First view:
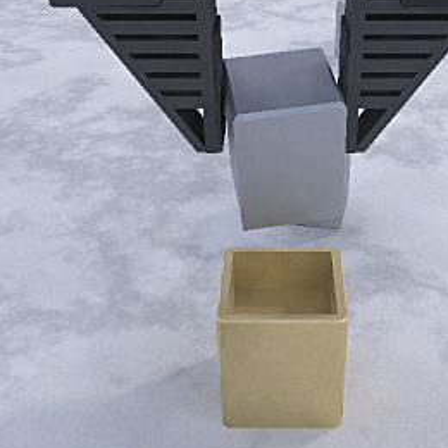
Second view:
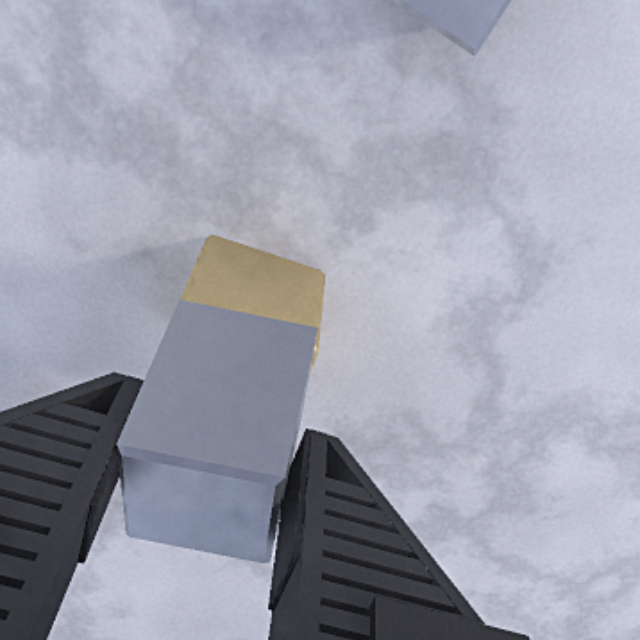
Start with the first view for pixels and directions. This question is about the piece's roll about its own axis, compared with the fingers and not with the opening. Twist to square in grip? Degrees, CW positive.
+10°
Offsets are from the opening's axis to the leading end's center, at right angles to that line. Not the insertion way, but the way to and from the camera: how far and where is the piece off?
13.3 mm too far from the camera
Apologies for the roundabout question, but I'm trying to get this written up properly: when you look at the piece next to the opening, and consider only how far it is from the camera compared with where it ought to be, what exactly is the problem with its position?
It's too far from the camera
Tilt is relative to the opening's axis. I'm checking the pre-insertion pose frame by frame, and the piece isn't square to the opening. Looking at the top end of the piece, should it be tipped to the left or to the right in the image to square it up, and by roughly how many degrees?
To the right, about 2°
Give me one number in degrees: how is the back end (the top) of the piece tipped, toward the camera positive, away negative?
+13°
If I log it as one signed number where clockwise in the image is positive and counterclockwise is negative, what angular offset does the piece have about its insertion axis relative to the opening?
-10°
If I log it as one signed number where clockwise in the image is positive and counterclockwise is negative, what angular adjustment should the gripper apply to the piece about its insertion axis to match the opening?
10°
